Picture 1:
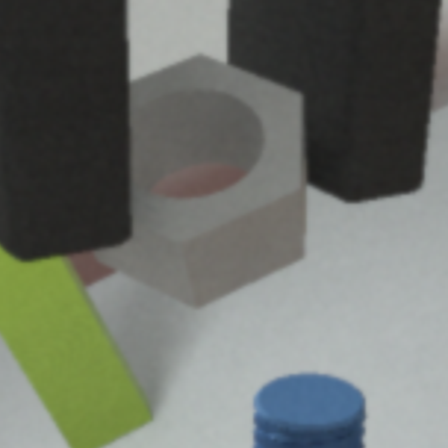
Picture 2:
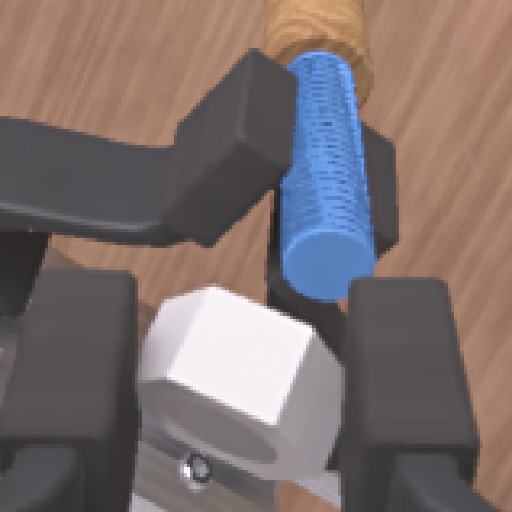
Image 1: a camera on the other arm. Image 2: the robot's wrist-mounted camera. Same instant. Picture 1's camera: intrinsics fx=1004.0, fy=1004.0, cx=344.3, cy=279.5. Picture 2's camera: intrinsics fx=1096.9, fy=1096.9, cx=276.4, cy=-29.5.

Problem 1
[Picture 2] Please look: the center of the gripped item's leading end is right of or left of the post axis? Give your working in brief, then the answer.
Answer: Leading end at [258, 340], post at [328, 266]
Gap along the axis ≈ 16.3 mm
Pushed straight on, it lands at [262, 224]
Its miss has a component of 65.8 px left
Scale that way ≈ 9.69 px/mm
Offset = 65.8 / 9.69 = 6.8 mm
=> left
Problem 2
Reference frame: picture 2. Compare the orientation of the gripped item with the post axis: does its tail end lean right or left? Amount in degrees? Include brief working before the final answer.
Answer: Leading end at [258, 340]
10 mm back along its center line: [211, 448]
If it were straight, that would be at [256, 430]
The difference has a component of 47.3 px left
At about 12.2 px/mm, that's 47.3 / 12.2 = 3.9 mm
Its tail end leans asin(3.9 / 10) = 23° that way, so its leading end points right
=> left, 23°
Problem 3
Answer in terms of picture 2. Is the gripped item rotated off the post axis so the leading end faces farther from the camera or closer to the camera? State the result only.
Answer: closer
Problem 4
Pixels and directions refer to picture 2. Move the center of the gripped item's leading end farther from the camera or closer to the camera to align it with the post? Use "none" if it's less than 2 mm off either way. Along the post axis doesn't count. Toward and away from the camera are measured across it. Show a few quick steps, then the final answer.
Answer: Picture 2: leading end at [258, 340], post at [328, 266]
Picture 1: leading end at [205, 214], post at [310, 397]
Let g be the gap along the axis, d the offset away from picture 2's camera, and s the offset to the right in picture 2
s ≈ -6.8 mm
In picture 2 it looks 6.0 mm out along the axis: 0.64 g + 0.76 d + 0.03 s = 6.0
In picture 1 it looks 14.2 mm out along the axis: 0.87 g - 0.38 d + 0.31 s = 14.2
Solving: g = 16.3 mm, d = -5.6 mm
=> farther
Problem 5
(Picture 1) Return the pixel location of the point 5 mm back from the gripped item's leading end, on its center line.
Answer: [197, 173]
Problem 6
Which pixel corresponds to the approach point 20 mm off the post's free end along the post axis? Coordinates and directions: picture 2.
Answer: [336, 418]
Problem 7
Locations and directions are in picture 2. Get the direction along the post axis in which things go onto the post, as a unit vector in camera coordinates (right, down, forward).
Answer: [0.01, -0.42, 0.91]
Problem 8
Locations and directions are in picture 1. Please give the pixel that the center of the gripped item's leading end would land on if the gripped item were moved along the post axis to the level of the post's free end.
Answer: [207, 394]
